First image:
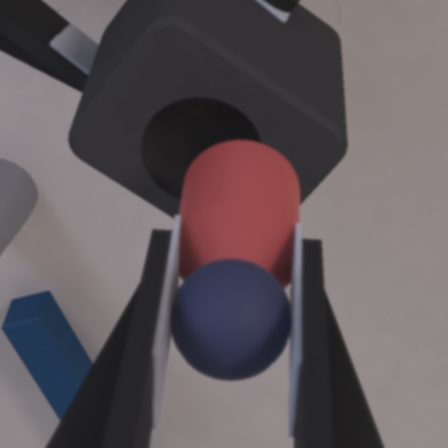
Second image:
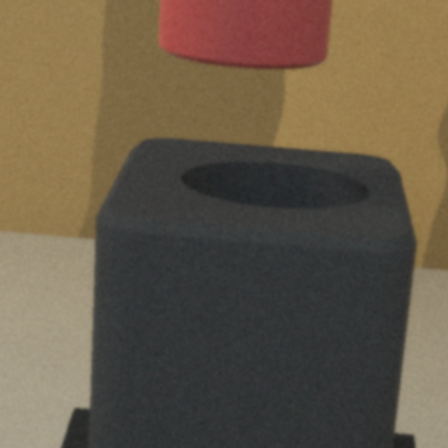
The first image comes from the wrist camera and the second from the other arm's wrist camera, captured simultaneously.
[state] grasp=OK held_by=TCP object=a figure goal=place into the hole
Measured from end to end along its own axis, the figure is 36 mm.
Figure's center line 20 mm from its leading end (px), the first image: (234, 273)
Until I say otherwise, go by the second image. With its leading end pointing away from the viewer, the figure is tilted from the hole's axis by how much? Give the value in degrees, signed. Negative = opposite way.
0
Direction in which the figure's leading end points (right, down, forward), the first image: [0.02, -0.53, 0.85]
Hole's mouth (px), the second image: (275, 183)
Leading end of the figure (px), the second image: (242, 54)
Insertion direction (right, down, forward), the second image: [-0.08, 0.92, 0.38]
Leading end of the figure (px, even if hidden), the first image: (241, 189)
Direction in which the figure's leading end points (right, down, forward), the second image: [-0.08, 0.92, 0.38]
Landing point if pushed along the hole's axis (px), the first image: (244, 150)
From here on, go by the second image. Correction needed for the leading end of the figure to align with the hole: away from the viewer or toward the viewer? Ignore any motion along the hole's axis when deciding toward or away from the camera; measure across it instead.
Toward
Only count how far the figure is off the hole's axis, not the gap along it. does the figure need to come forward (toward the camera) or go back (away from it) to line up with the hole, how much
forward, 4.9 mm
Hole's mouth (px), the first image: (201, 151)
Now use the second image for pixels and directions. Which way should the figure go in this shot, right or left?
It should go right.
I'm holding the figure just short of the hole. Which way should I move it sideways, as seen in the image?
Right.
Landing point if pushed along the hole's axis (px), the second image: (235, 168)
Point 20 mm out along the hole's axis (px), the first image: (190, 227)
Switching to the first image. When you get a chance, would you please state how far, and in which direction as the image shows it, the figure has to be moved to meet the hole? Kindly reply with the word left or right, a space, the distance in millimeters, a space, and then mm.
left 6.2 mm
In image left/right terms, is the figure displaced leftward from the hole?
No
